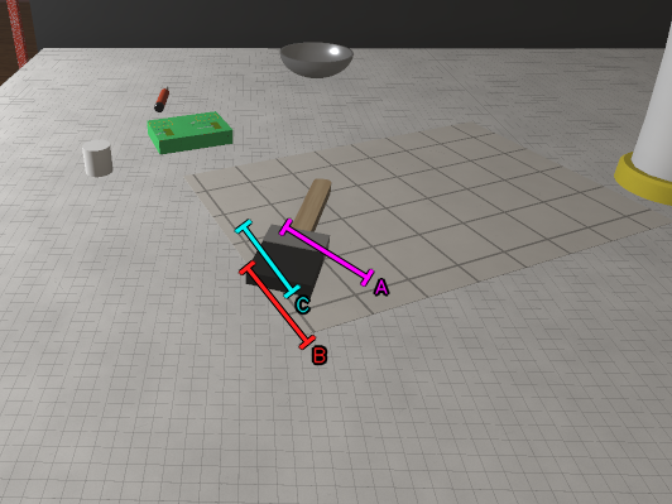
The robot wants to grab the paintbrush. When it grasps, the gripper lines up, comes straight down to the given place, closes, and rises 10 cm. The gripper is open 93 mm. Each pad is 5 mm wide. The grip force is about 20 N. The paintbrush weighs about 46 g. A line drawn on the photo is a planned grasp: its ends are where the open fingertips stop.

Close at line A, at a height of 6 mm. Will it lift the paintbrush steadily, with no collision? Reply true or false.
true
